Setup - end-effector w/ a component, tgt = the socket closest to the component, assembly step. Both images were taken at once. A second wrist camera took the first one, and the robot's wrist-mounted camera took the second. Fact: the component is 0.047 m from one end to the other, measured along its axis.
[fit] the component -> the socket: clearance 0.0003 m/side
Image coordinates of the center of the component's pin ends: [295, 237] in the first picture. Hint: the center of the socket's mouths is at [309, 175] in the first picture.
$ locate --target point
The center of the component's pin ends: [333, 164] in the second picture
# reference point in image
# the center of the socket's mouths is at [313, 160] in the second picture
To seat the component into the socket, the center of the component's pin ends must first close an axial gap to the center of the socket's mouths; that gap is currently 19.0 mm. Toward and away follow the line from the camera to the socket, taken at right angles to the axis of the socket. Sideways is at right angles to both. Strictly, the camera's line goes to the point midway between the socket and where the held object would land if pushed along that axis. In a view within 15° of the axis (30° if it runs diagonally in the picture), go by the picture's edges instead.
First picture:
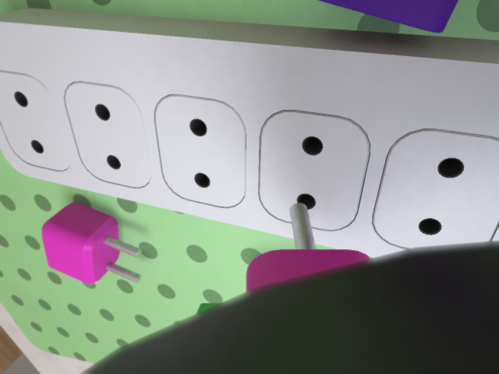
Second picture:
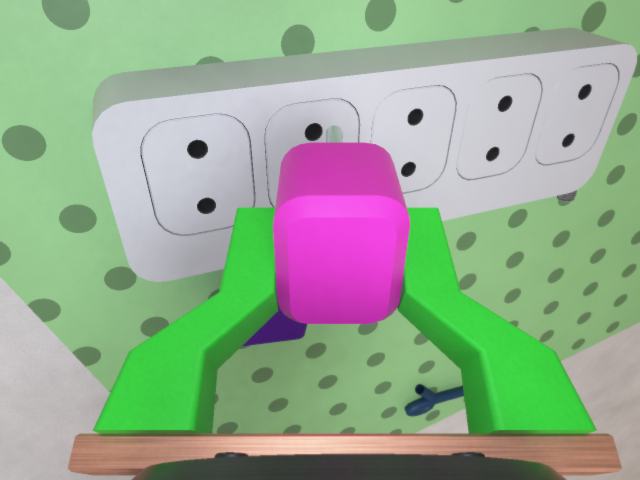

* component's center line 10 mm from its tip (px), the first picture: [299, 265]
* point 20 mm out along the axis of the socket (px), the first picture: [292, 214]
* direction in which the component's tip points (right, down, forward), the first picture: [0.00, -0.56, 0.83]
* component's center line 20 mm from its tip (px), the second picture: [335, 202]
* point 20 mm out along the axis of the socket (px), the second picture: [337, 190]
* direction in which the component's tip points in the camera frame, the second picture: [0.00, -0.59, 0.81]
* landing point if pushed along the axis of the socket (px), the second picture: [310, 137]
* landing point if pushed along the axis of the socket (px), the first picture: [310, 198]
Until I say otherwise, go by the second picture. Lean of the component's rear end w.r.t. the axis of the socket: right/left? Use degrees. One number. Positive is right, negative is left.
-16
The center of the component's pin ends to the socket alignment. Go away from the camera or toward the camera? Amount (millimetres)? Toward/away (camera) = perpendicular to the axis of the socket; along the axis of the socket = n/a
7 mm away
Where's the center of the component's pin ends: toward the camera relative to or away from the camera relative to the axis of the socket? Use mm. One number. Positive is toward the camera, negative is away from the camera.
7
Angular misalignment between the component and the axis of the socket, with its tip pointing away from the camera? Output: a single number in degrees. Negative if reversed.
12
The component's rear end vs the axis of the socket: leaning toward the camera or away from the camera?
toward
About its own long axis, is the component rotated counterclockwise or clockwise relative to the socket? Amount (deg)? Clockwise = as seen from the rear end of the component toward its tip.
0°
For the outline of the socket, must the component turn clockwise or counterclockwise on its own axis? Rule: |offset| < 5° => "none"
none
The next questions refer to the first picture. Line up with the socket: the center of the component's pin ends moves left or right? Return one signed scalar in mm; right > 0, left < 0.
-3
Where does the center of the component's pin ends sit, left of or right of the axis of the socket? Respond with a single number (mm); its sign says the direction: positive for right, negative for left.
3
